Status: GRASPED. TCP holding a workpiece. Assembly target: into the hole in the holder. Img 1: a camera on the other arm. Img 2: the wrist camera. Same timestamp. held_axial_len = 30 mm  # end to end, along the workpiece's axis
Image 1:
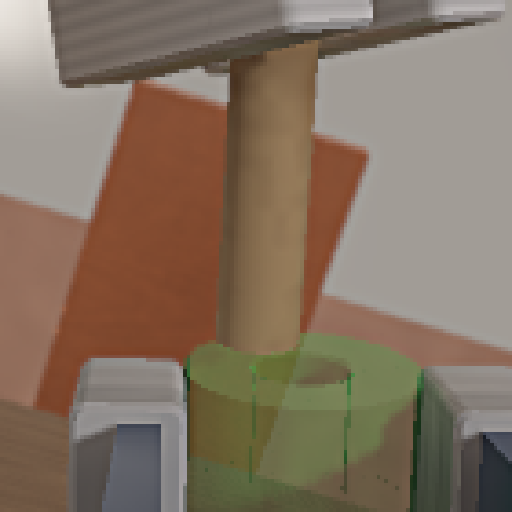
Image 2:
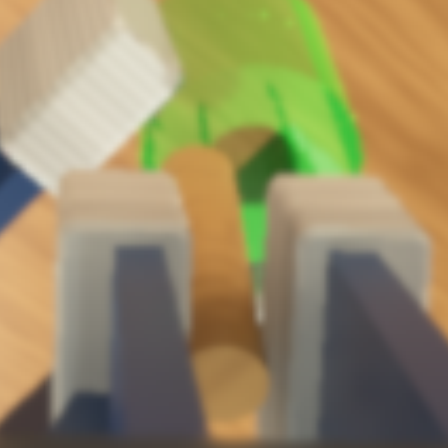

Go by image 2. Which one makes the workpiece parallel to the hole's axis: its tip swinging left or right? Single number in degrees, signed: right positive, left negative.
-1

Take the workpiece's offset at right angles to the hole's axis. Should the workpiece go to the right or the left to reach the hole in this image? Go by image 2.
The right

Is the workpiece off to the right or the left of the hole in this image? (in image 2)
The left

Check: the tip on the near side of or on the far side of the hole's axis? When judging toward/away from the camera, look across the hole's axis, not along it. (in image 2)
Near side

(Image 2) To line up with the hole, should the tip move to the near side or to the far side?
Far side
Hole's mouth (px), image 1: (302, 367)
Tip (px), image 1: (257, 339)
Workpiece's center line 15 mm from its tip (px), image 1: (268, 157)
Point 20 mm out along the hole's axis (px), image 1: (313, 131)
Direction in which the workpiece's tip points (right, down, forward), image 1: [-0.04, 0.97, 0.25]
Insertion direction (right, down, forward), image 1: [-0.02, 0.97, 0.22]
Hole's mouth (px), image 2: (251, 166)
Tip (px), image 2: (195, 178)
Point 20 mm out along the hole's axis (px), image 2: (277, 283)
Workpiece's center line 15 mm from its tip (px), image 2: (207, 272)
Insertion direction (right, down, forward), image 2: [0.02, -0.41, 0.91]
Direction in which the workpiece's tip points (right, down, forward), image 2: [0.02, -0.44, 0.90]
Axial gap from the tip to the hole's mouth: 3.4 mm
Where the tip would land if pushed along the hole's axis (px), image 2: (193, 161)
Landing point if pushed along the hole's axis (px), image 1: (255, 379)
